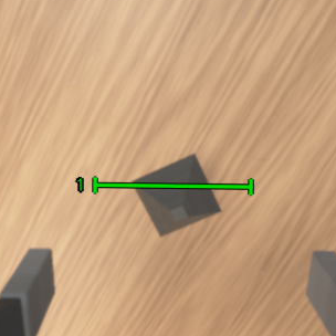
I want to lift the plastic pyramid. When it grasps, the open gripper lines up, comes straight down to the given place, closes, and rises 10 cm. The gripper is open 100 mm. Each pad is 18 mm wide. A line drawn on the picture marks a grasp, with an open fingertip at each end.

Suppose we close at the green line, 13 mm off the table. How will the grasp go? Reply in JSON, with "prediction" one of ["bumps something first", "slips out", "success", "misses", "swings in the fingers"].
{"prediction": "slips out"}
